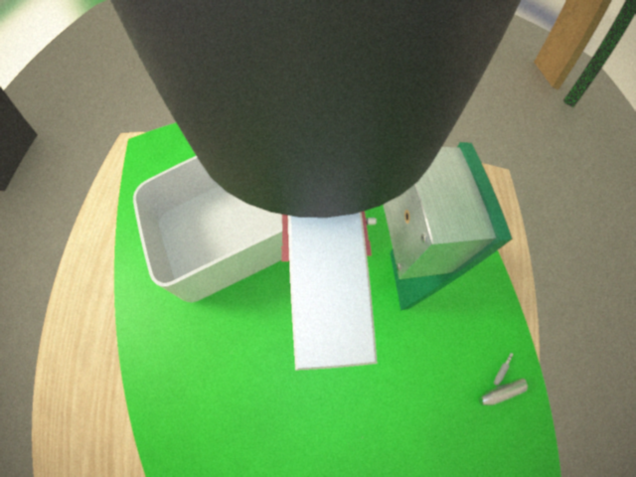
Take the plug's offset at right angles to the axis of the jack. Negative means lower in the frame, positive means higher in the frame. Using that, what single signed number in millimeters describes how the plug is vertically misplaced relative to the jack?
-1.3 mm
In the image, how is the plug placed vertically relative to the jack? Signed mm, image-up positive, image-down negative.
-1.3 mm
